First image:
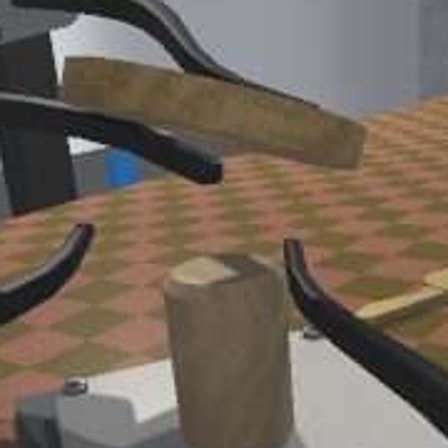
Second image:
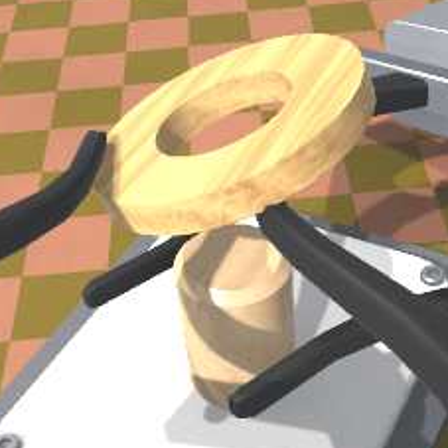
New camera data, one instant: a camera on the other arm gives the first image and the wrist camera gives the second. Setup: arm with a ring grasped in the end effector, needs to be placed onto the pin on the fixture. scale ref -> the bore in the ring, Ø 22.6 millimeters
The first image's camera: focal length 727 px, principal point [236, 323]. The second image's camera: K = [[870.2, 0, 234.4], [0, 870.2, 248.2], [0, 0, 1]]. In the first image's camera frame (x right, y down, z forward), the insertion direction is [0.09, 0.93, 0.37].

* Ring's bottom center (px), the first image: [209, 137]
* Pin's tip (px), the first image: [221, 268]
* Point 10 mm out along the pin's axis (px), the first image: [215, 207]
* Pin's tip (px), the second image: [231, 255]
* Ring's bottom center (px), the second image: [237, 143]
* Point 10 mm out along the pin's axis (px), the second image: [227, 210]
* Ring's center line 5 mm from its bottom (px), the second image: [224, 116]
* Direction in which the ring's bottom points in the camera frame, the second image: [0.39, 0.75, 0.53]
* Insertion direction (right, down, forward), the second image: [0.07, 0.73, 0.67]
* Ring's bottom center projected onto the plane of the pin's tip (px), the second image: [245, 245]
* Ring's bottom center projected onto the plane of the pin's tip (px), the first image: [223, 274]

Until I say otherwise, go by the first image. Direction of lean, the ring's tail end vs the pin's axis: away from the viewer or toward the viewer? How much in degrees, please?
Away, 9.4°

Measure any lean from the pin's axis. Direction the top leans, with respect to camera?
Away from the camera.

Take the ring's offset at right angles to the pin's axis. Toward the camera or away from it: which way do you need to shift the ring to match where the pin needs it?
Away

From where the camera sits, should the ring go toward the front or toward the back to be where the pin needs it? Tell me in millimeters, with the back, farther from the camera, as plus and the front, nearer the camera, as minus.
+3 mm

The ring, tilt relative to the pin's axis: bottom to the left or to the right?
Left
